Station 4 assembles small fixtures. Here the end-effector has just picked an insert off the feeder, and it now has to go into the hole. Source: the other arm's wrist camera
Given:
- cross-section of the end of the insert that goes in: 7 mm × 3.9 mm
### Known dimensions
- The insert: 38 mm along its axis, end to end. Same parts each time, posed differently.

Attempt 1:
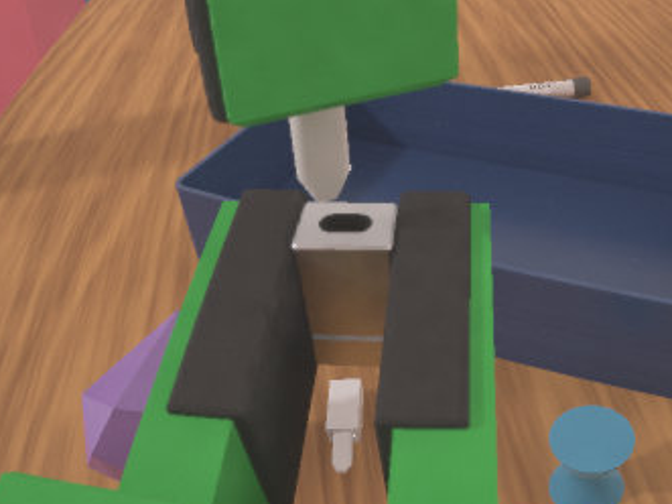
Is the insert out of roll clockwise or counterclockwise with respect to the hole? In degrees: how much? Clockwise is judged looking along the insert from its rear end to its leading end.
Counterclockwise, 24.6°

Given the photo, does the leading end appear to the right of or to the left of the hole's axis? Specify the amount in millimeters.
Left, 2.1 mm

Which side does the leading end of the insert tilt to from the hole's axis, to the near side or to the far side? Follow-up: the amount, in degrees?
0.0°

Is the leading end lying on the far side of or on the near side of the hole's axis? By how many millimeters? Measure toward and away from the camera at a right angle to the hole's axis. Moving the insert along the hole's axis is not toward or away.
Far side, 0.5 mm

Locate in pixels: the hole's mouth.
(345, 223)

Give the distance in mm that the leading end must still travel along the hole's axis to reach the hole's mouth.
4.2 mm

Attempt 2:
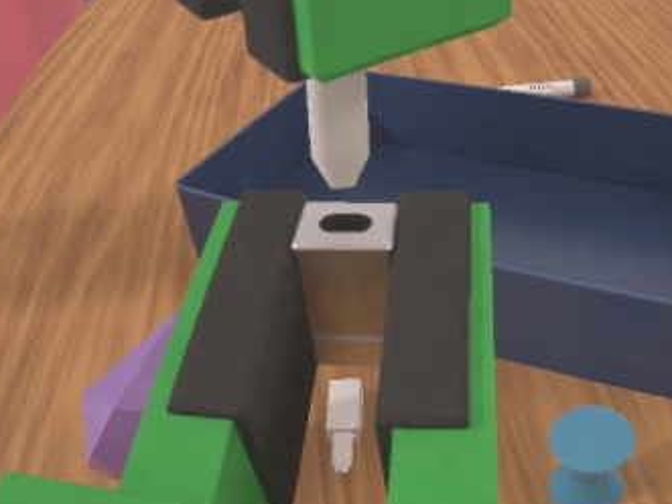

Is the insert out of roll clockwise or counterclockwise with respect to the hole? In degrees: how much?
Counterclockwise, 15.6°

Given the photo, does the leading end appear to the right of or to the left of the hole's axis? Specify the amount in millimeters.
Right, 0.2 mm

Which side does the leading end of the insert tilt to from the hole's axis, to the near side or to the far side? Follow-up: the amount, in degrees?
Near side, 14.6°

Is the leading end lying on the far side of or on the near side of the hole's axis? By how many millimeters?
Near side, 5.5 mm

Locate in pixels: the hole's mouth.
(345, 223)

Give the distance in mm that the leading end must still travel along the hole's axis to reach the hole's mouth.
9.8 mm

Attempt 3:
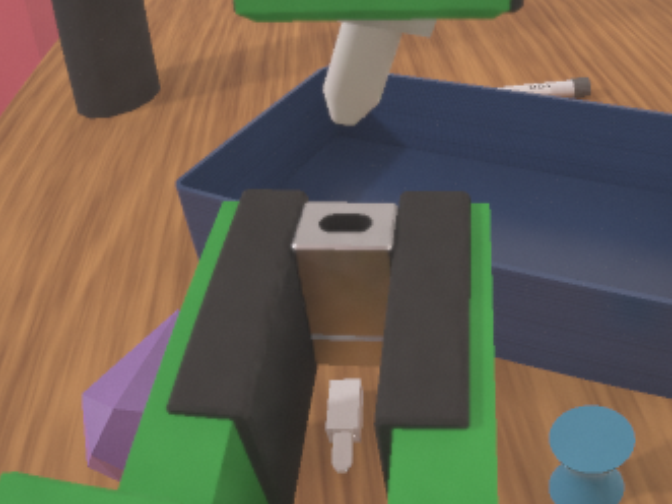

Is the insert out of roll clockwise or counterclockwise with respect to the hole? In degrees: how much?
Counterclockwise, 15.0°

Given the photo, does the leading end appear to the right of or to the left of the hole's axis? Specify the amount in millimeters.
Right, 1.2 mm

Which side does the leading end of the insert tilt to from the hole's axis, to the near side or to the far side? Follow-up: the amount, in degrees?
Far side, 8.1°

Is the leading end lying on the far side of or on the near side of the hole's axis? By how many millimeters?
Near side, 0.9 mm

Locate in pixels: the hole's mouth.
(345, 223)

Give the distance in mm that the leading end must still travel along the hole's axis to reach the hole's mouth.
16.2 mm

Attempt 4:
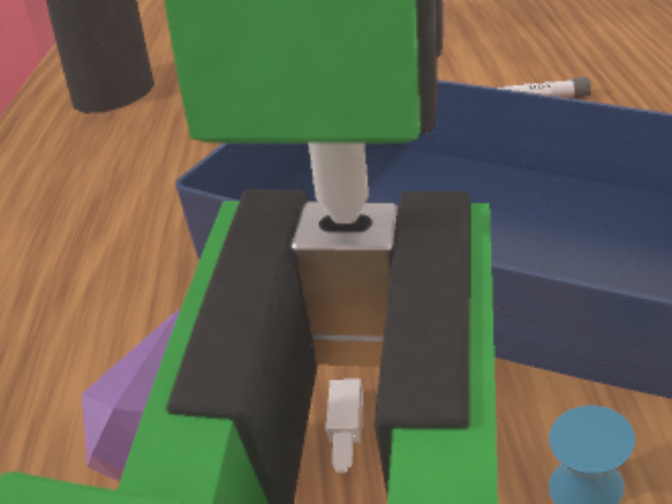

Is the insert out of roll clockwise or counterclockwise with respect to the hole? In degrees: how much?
0.0°

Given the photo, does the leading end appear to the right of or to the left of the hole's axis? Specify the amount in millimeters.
0.0 mm

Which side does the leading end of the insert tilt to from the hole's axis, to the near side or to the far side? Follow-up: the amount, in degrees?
0.0°

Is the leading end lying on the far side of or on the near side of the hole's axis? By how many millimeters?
0.0 mm

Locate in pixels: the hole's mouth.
(345, 223)

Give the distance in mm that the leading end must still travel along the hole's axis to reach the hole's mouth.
0.7 mm

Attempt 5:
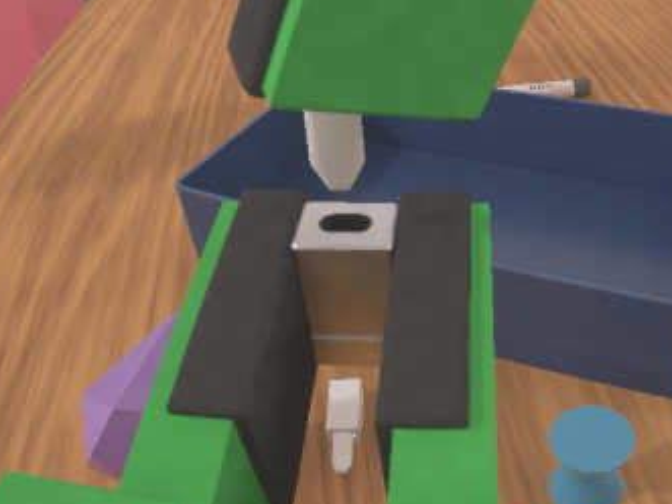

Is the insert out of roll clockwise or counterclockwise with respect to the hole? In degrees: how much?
0.0°

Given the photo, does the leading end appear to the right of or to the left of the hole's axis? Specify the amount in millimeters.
Left, 0.1 mm

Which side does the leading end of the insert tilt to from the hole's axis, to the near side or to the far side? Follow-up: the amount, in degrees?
0.0°

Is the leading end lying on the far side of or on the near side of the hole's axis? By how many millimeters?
Near side, 0.1 mm

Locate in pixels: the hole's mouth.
(345, 223)

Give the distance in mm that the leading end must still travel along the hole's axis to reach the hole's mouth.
6.1 mm

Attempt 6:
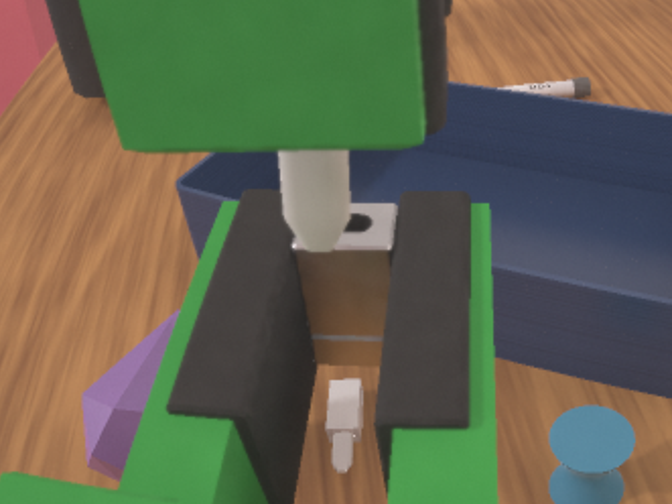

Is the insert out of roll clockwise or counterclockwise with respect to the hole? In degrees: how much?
Clockwise, 0.6°

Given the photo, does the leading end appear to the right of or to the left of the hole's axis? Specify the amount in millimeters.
Left, 3.5 mm

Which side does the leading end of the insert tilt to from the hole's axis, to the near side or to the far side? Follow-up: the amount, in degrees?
Near side, 5.3°

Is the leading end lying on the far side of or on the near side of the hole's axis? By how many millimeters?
Near side, 18.6 mm

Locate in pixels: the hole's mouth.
(345, 223)

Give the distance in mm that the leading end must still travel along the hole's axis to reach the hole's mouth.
11.1 mm

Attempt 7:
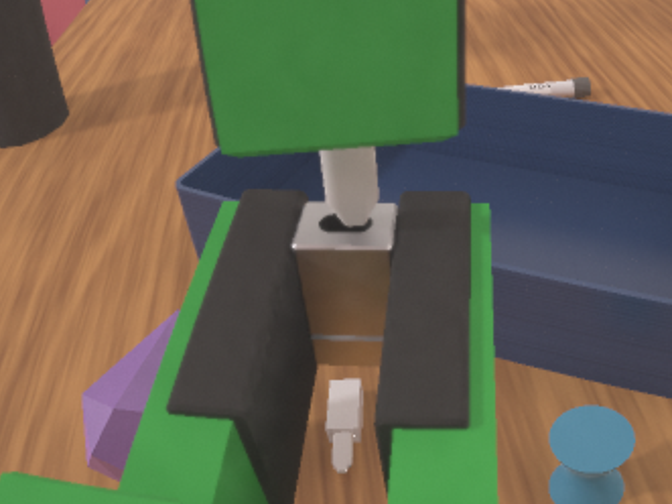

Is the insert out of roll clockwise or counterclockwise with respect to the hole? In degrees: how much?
Counterclockwise, 5.0°

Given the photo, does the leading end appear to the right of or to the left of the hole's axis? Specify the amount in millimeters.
Right, 1.3 mm

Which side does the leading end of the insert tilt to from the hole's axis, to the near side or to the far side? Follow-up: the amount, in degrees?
Far side, 0.7°

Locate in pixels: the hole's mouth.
(345, 223)

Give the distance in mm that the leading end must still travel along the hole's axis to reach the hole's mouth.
0.2 mm

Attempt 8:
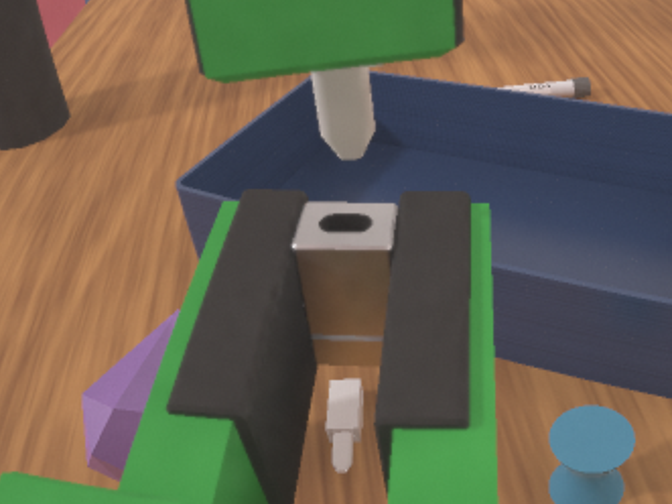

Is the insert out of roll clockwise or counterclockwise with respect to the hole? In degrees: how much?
Counterclockwise, 5.1°

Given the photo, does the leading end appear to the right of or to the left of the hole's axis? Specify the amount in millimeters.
Right, 1.7 mm

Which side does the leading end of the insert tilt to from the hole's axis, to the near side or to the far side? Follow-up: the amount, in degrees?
Far side, 5.2°

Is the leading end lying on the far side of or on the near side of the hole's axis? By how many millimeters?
Far side, 2.3 mm

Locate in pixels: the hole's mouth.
(345, 223)

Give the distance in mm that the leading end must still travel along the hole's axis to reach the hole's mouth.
9.1 mm
